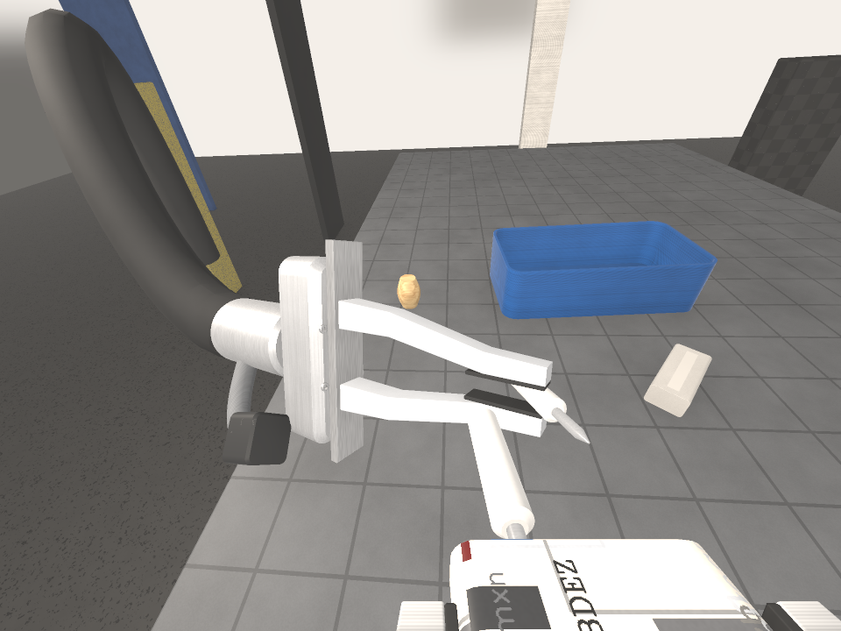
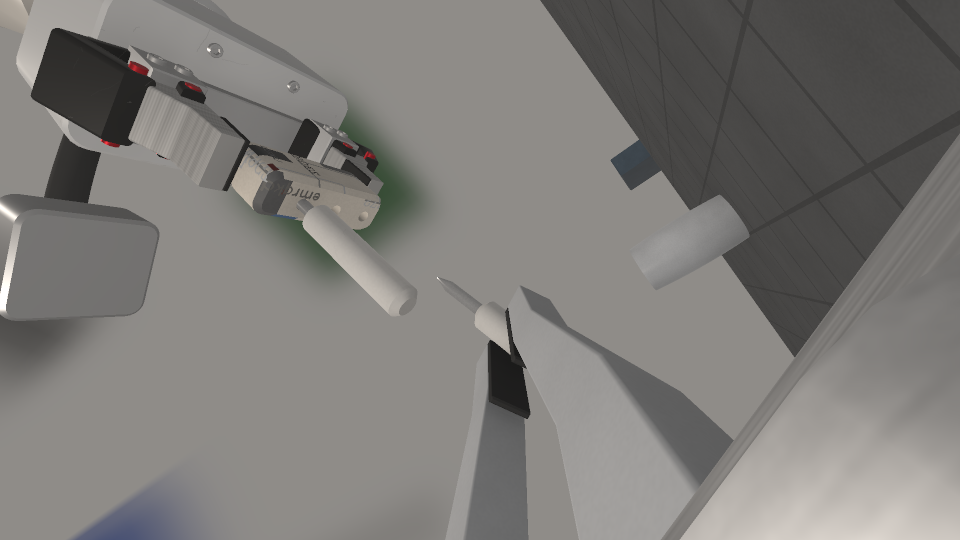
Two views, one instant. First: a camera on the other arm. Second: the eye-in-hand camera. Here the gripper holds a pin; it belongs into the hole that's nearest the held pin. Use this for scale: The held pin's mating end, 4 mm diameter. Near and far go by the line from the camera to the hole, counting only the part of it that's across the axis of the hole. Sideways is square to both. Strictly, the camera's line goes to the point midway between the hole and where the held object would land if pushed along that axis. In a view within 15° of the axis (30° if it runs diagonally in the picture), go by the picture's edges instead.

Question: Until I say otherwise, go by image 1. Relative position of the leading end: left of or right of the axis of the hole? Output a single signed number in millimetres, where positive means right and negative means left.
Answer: 2.9
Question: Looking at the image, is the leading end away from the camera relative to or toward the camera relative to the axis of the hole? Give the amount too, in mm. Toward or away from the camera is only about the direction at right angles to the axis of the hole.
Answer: away, 2.5 mm
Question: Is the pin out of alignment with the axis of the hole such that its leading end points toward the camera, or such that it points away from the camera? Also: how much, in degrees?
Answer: toward, 1.4 degrees
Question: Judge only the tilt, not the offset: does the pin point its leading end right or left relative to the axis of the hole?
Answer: right
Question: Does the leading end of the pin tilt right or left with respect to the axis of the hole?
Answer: right
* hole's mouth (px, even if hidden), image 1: (657, 557)
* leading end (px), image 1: (589, 442)
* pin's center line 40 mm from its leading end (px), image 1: (536, 394)
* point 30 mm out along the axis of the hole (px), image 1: (591, 461)
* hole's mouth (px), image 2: (363, 216)
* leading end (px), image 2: (437, 277)
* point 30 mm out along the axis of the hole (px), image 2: (414, 262)
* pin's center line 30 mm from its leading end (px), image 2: (498, 324)
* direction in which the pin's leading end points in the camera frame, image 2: [-0.71, -0.50, 0.50]
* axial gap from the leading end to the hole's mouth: 39.3 mm
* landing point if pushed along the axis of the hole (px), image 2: (370, 217)
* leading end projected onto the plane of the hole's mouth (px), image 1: (675, 557)
